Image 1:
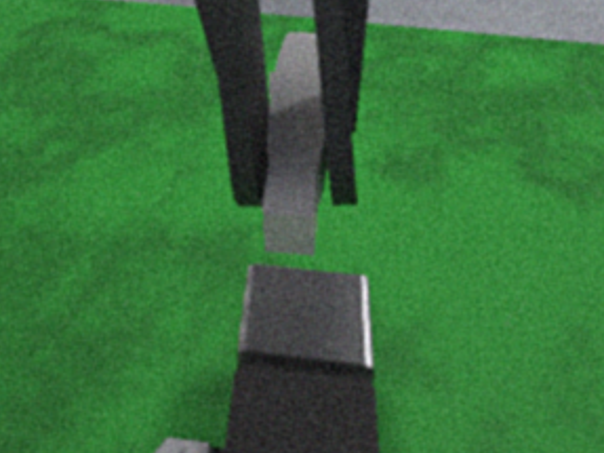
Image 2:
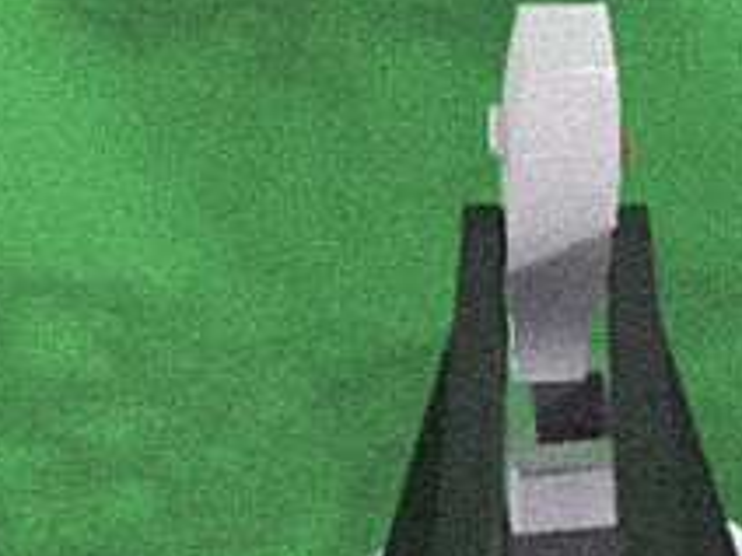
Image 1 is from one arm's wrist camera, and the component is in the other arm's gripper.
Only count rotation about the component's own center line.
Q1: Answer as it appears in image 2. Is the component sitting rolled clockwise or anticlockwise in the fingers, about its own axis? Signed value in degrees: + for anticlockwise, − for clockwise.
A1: 4
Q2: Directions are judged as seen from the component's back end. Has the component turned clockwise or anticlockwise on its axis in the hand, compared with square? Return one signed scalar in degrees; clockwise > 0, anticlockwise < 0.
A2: -4
